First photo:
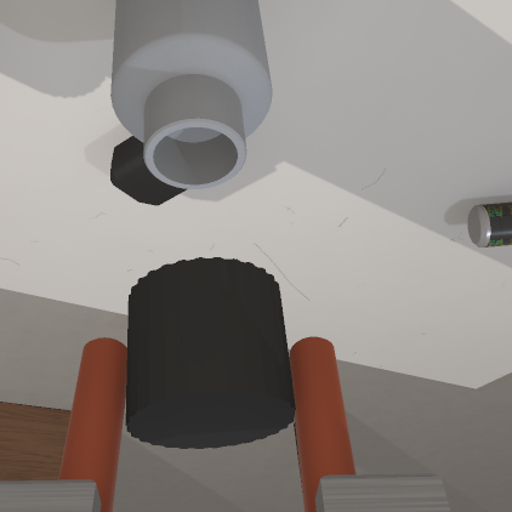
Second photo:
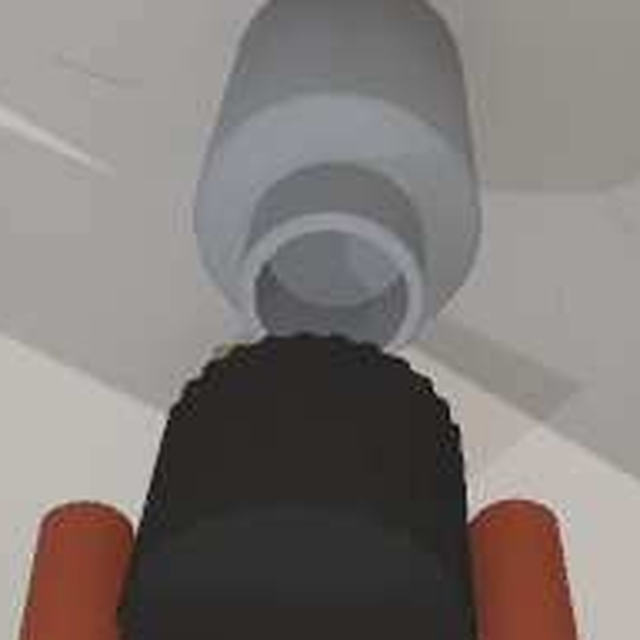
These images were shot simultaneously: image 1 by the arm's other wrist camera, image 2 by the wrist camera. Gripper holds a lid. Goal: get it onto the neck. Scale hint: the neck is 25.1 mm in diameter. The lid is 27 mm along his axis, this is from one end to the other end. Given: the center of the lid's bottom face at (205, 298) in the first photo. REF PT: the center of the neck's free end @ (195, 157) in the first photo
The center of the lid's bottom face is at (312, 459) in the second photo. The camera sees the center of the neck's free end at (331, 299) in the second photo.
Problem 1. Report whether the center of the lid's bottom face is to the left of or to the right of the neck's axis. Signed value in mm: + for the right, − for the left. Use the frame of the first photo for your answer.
+0.4
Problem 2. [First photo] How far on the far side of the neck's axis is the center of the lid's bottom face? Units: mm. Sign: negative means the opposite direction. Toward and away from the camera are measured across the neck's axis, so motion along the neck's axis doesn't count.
+2.8
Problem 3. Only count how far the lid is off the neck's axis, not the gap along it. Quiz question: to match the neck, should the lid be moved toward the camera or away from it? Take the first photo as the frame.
Toward it
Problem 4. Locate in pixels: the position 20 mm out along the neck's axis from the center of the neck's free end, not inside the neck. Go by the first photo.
(199, 223)
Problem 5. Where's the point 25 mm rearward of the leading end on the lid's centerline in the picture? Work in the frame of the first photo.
(211, 413)
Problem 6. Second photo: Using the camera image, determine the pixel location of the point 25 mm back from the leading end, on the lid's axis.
(297, 629)
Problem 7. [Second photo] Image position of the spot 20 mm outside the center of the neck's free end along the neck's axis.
(324, 385)
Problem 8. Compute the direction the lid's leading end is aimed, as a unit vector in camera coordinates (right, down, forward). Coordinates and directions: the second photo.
[0.01, -0.50, 0.87]
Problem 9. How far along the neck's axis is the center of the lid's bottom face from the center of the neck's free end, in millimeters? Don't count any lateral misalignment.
37.9 mm
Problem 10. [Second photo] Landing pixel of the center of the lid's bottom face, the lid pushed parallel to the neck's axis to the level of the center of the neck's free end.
(328, 281)
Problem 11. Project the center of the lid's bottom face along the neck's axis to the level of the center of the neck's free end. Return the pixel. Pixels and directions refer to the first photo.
(197, 165)
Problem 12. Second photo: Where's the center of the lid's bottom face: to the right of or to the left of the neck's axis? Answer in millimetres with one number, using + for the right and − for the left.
-0.6
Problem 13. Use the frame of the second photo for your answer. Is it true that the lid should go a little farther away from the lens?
Yes
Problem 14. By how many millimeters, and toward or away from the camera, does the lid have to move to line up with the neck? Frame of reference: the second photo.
2.7 mm away from the camera.
